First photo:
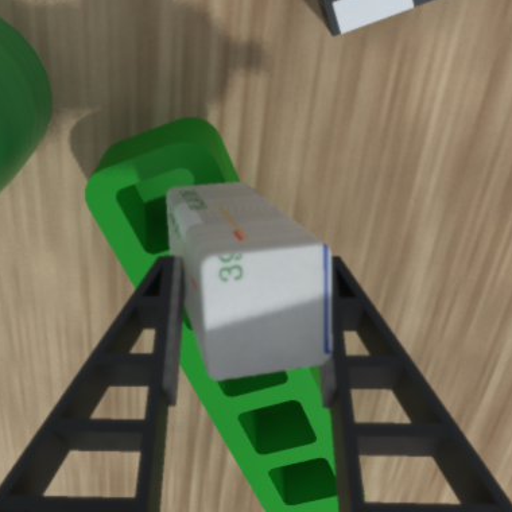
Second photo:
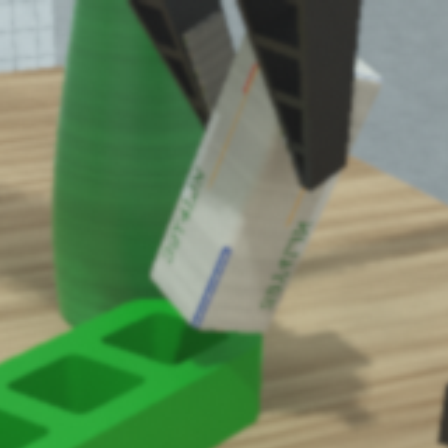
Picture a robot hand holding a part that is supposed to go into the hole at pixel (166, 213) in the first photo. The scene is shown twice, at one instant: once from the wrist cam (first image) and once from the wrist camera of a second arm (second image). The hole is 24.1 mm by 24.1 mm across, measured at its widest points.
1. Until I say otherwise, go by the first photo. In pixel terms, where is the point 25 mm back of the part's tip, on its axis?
[228, 252]
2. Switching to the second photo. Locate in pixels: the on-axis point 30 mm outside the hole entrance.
[165, 212]
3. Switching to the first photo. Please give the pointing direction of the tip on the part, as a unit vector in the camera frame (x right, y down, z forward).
[-0.21, -0.19, 0.96]
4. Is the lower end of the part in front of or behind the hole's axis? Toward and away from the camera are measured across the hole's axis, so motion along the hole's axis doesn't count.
in front
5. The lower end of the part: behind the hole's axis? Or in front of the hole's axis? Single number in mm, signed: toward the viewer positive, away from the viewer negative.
6.3
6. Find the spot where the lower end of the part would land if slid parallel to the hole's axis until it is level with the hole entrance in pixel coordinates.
[212, 202]
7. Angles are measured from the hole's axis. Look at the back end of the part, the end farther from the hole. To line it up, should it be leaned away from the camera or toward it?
Away
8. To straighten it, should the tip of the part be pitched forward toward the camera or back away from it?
The tip should be pitched forward toward the camera.
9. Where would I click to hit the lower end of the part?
[209, 224]
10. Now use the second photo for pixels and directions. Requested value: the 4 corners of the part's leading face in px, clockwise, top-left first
[146, 273], [222, 280], [270, 333], [193, 329]
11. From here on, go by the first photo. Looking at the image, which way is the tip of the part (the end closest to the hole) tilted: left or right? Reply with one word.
left
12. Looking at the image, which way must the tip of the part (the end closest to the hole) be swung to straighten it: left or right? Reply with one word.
right
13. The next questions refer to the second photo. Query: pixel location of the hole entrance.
[165, 337]
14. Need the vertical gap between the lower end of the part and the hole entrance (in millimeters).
12.5
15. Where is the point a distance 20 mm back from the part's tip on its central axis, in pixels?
[242, 224]
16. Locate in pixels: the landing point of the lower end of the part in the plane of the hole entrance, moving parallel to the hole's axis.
[207, 354]
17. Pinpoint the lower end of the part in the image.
[208, 303]
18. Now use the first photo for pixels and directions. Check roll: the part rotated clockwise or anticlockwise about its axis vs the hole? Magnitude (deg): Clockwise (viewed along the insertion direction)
21° clockwise
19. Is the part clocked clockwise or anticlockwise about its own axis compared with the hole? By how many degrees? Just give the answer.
21° clockwise
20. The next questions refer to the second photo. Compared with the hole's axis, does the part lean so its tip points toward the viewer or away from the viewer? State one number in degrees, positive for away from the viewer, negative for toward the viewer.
4
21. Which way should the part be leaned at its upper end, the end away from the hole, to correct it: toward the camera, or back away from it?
Back away from it
